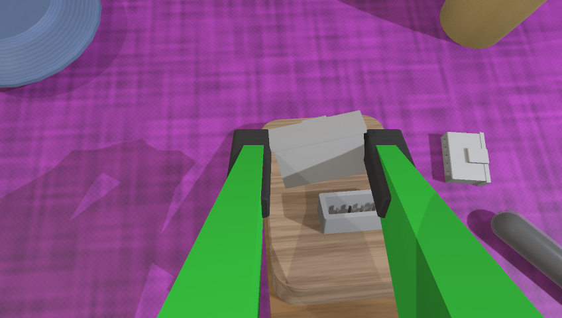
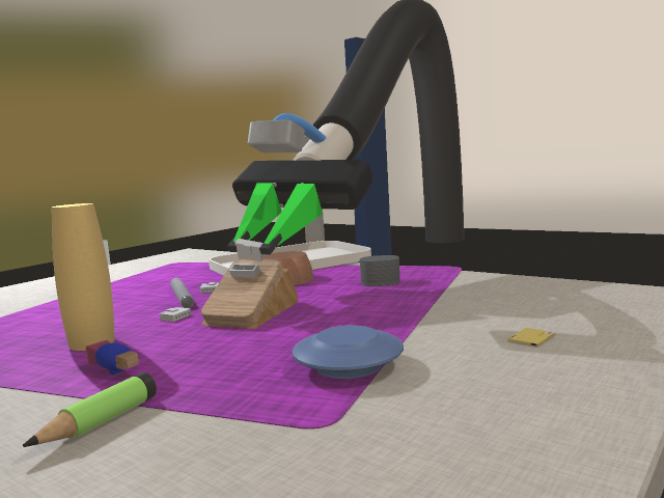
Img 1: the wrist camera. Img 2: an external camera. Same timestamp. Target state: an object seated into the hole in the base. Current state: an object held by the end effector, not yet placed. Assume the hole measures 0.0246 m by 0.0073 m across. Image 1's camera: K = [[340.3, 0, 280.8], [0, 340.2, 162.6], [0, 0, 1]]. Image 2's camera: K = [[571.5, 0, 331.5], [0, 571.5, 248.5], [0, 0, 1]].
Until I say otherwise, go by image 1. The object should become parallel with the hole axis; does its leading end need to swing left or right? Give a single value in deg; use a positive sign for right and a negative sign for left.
-10.9

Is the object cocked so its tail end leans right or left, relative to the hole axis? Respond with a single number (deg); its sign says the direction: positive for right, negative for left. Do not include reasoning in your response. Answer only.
-10.9

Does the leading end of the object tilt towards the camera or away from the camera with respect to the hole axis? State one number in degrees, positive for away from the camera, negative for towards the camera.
4.4

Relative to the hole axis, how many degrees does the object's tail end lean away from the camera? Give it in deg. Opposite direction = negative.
-4.4

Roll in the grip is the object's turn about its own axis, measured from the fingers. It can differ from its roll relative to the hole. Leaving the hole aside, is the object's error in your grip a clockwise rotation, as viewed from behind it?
No

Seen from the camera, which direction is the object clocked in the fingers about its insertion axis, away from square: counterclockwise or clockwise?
counterclockwise
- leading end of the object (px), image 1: (323, 173)
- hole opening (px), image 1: (363, 202)
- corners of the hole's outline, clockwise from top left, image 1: (324, 197), (395, 191), (403, 208), (329, 214)
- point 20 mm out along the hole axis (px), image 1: (375, 159)
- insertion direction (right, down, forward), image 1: [0.00, 0.71, 0.70]
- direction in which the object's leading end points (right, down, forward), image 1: [0.20, 0.68, 0.70]
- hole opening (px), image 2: (243, 267)
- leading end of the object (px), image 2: (251, 257)
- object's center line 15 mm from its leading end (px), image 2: (249, 245)
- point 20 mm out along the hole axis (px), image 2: (236, 251)
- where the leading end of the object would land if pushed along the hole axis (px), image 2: (255, 268)
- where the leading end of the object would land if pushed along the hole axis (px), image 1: (319, 201)

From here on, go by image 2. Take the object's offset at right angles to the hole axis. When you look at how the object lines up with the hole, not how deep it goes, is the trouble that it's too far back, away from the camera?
No

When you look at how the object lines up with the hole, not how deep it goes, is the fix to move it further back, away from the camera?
Yes

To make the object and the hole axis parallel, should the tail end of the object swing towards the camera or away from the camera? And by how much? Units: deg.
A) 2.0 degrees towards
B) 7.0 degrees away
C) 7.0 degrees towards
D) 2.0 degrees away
B

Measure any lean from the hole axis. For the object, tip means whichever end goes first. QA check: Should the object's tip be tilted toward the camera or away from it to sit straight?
The tip should be tilted 7.0° toward the camera.
